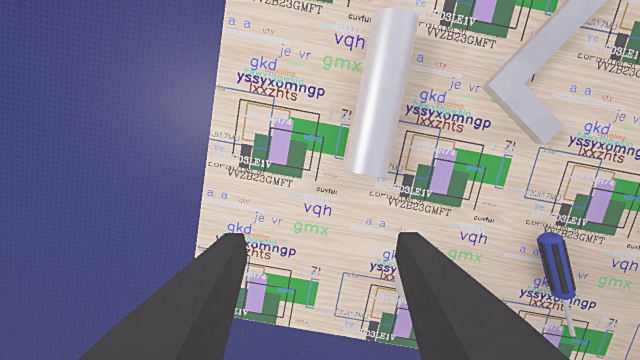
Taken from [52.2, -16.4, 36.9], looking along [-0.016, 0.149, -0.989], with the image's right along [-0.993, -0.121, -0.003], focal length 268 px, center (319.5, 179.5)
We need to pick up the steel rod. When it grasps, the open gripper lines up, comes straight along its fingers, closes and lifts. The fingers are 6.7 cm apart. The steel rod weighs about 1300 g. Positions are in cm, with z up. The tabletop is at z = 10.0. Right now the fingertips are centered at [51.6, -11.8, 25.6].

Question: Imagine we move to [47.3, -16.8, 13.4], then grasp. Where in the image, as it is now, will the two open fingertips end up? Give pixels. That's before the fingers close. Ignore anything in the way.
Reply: [338, 141] and [416, 141]

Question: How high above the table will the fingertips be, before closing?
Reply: 3.4 cm

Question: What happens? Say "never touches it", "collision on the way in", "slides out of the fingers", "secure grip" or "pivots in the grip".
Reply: slides out of the fingers

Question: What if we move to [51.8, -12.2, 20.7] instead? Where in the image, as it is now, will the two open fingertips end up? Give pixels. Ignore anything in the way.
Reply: [265, 207] and [372, 206]

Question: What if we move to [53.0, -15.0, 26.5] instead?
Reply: [210, 172] and [382, 170]

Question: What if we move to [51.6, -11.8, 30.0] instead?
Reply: [202, 305] and [441, 304]

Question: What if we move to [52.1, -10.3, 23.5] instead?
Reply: [246, 256] and [372, 255]
